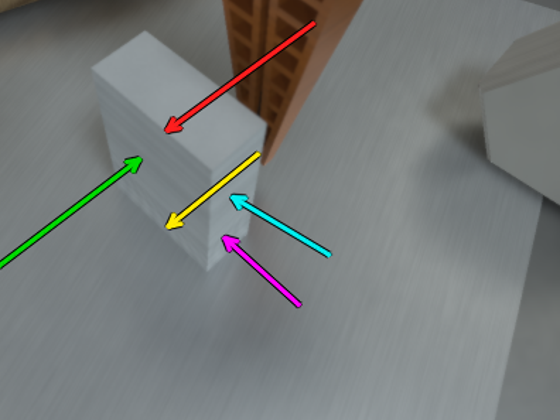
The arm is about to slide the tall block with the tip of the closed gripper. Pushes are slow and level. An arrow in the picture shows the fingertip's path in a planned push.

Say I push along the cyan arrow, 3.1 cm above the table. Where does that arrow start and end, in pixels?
From [328, 254] to [232, 197]

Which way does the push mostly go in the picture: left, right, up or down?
left

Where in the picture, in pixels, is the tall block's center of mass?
[178, 160]

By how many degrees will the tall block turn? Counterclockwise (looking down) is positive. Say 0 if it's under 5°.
0
